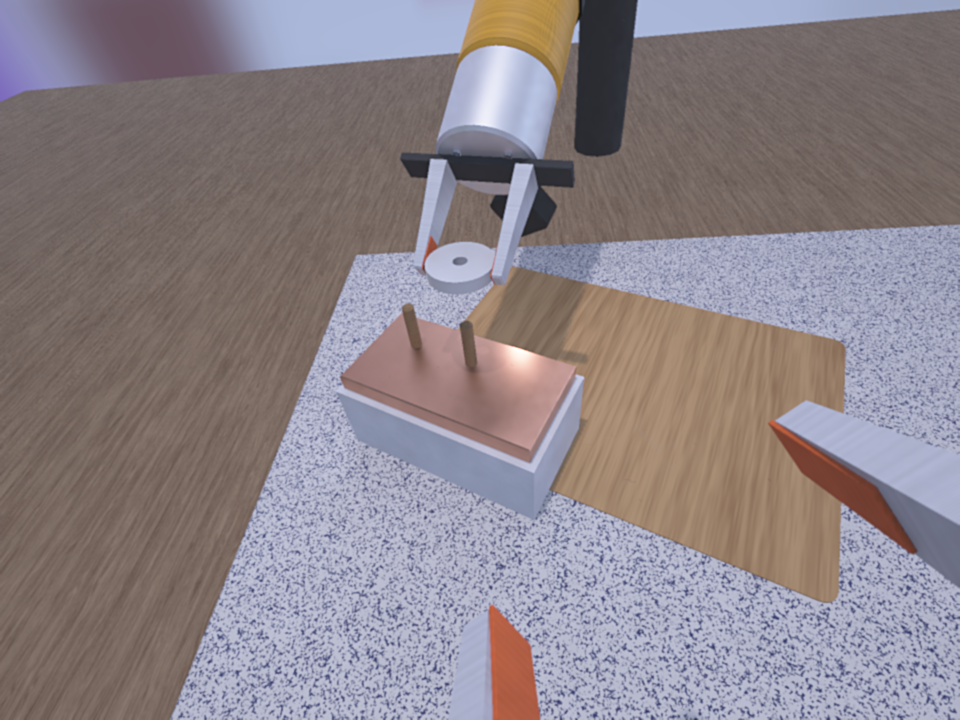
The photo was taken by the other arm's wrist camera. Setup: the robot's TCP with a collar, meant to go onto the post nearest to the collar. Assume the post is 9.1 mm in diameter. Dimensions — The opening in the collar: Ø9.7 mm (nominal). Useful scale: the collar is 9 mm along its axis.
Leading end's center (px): (461, 273)
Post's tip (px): (465, 322)
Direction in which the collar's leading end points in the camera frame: [0.08, 0.70, 0.70]
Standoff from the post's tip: 38.4 mm
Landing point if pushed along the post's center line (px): (467, 319)
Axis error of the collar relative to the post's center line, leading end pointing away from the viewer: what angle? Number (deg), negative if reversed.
0
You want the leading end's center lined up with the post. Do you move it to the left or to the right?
Left
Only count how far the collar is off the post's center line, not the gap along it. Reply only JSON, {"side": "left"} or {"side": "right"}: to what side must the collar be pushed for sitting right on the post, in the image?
{"side": "left"}
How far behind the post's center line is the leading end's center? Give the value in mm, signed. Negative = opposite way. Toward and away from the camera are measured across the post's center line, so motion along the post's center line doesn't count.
2.9
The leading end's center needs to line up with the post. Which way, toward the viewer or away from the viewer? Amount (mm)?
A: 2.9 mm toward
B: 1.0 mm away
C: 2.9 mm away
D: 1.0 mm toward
A
